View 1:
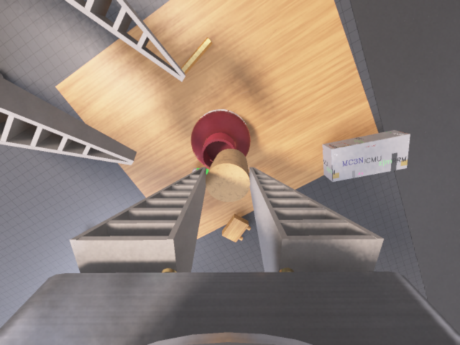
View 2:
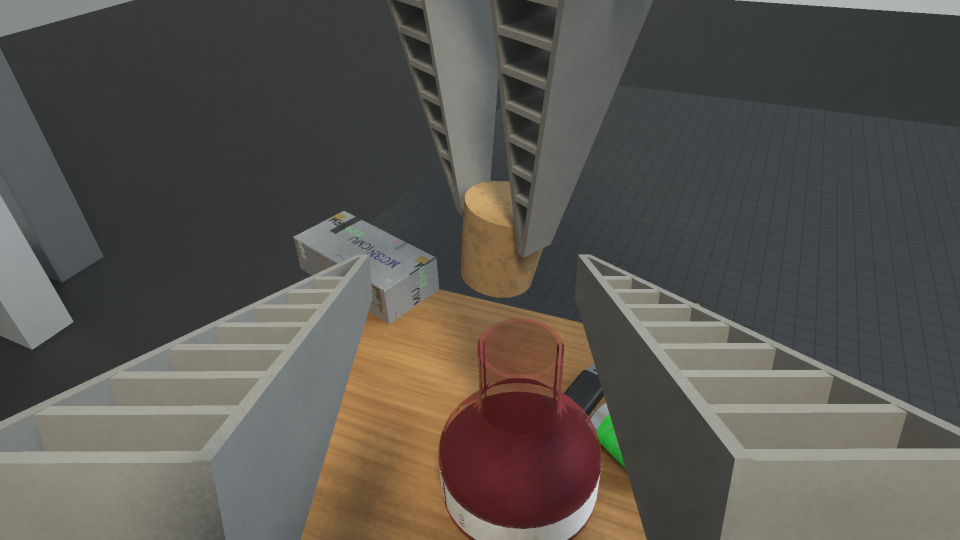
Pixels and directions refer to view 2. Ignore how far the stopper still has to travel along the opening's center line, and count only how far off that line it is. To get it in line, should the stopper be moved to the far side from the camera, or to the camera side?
To the camera side, 7 mm.
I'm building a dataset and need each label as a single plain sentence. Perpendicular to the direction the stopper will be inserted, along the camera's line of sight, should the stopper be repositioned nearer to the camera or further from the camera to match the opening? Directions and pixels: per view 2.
It should be repositioned nearer to the camera.
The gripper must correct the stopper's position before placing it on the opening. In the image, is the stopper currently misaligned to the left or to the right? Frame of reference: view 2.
To the left
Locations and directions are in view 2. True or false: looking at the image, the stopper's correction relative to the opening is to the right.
True
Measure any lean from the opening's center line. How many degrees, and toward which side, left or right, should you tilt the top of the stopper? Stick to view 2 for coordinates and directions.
9 degrees, left
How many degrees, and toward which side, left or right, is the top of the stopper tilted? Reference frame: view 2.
9 degrees, right
